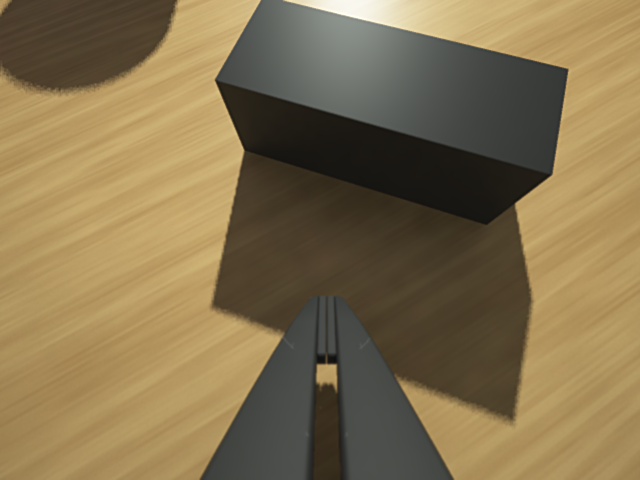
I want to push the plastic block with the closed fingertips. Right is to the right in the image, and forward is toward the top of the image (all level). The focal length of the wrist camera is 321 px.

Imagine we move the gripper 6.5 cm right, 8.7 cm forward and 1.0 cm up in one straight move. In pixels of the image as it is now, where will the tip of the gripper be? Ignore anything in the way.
(493, 70)

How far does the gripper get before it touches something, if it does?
About 5.5 cm

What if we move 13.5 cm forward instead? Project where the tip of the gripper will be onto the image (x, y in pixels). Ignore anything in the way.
(324, 11)
